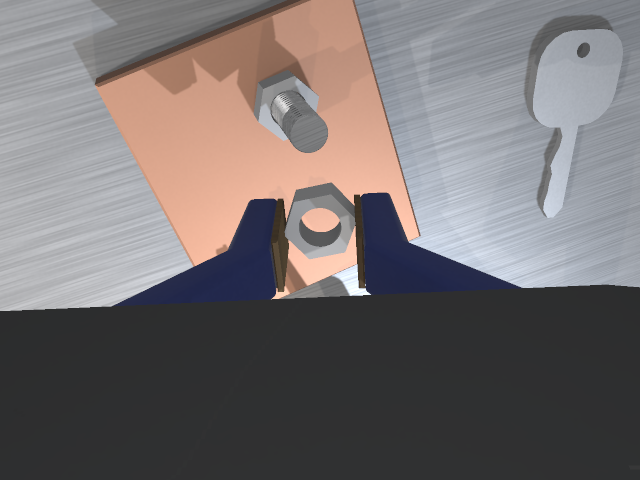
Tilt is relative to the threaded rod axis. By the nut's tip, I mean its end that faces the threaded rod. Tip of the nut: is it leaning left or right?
Right.

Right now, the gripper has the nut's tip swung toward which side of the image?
Right

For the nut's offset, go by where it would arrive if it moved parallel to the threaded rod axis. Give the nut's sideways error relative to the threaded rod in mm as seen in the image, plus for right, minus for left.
+1.7 mm

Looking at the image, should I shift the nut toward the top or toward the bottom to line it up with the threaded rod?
Shift it toward the top of the image.
